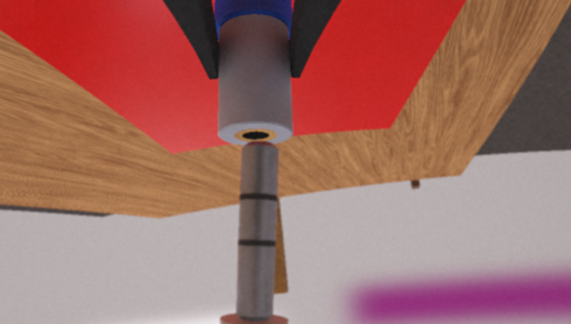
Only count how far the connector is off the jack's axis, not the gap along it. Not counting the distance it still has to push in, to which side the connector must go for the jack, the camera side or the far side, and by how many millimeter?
To the far side, 29.2 mm.
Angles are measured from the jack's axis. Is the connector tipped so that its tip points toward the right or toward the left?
Its tip points toward the right.
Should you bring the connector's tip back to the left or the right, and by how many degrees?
The left, 3°
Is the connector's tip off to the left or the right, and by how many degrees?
The right, 3°
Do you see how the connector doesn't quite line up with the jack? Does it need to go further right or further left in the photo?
It needs to go further left.
